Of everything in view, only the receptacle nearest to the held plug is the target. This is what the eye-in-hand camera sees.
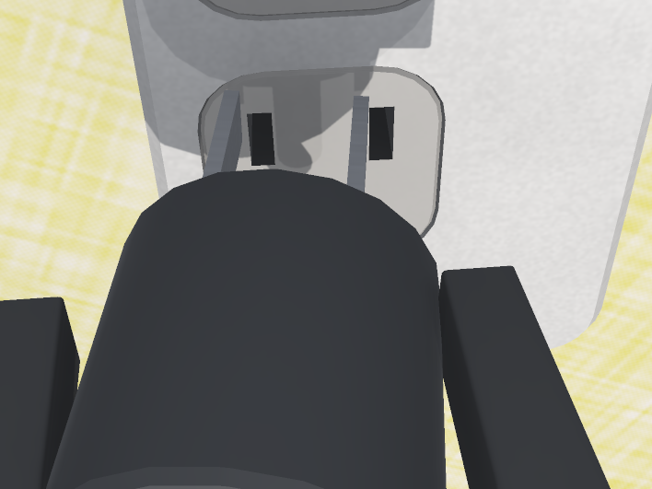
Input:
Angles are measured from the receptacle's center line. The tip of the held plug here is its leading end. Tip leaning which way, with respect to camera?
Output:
Away from the camera.

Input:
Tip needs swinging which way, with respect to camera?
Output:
Toward the camera.

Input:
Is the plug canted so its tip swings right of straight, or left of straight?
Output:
Right

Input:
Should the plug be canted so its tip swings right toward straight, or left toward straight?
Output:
Left

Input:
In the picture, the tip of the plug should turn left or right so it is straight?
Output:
left

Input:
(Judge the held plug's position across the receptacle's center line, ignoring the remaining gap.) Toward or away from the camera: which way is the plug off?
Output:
Toward the camera

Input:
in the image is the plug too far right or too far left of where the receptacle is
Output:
too far left
